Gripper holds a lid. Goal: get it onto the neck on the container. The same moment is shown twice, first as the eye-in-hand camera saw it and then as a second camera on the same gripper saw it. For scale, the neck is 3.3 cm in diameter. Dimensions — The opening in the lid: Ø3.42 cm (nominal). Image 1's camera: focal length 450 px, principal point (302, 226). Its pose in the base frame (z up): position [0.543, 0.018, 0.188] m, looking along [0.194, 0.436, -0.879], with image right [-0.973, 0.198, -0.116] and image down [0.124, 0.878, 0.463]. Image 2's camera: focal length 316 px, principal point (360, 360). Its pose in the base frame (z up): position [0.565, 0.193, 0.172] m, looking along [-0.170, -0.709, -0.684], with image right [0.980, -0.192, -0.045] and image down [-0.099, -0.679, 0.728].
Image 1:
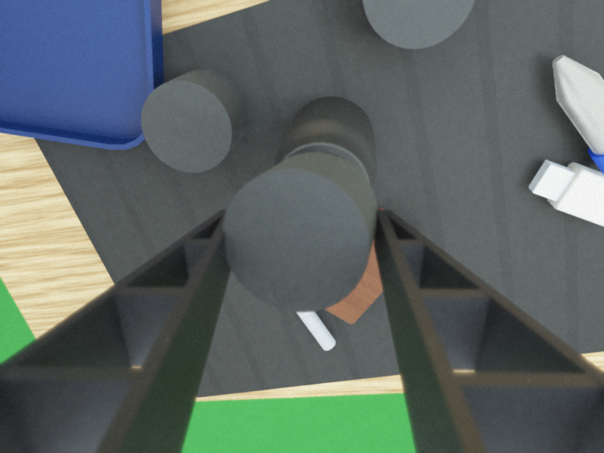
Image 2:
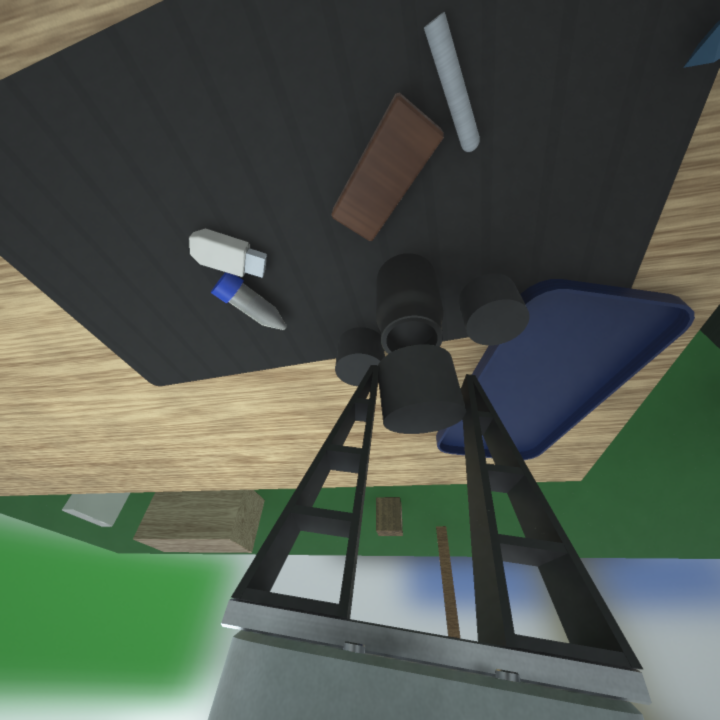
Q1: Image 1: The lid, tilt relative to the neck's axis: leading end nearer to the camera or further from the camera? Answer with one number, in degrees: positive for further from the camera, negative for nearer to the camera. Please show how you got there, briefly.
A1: Leading end at (316, 213)
20 mm back along its center line: (301, 233)
If it were straight, that would be at (309, 246)
The difference has a component of 10.1 px nearer to the camera
At about 3.31 px/mm, that's 10.1 / 3.31 = 3.1 mm
Its tail end leans asin(3.1 / 20) = 9° that way, so its leading end points further from the camera
=> 9
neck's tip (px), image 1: (320, 190)
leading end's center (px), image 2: (414, 365)
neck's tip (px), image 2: (411, 340)
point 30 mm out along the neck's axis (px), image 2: (416, 384)
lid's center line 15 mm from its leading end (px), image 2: (419, 393)
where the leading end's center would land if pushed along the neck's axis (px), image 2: (411, 341)
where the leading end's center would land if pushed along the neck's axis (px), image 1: (320, 189)
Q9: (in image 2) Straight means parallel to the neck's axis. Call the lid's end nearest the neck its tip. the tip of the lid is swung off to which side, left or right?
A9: left
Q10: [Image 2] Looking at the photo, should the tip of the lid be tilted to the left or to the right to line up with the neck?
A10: To the right.
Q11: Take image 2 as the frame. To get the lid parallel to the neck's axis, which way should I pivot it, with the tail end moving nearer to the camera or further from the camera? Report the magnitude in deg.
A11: 11° nearer
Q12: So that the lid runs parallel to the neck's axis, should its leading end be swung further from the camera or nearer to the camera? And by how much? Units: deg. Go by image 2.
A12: 11° further
